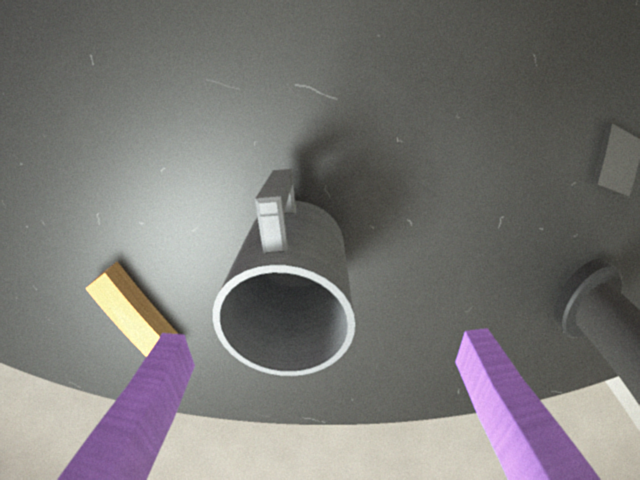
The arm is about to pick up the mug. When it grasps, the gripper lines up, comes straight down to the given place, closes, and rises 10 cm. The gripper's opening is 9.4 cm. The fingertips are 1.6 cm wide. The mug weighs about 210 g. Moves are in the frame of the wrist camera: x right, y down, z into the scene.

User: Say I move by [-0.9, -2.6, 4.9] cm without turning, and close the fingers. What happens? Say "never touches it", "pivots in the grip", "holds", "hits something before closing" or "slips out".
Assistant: slips out

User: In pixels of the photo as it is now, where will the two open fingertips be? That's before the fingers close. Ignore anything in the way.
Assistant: [207, 267] and [402, 265]
